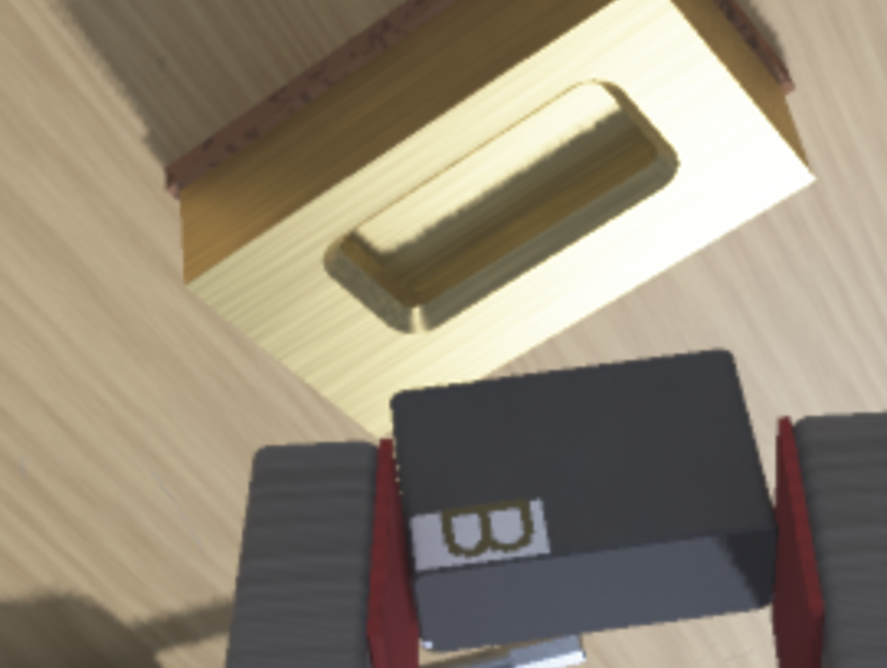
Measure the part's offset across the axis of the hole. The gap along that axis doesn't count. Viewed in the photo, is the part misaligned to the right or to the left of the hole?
Right

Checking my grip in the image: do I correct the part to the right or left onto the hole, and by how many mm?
Left, 2.2 mm

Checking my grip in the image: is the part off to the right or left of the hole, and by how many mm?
Right, 2.2 mm

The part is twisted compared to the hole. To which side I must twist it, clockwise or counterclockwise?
Counterclockwise

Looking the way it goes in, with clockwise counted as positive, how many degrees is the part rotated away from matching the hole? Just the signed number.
+32

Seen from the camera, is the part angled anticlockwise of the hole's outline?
No
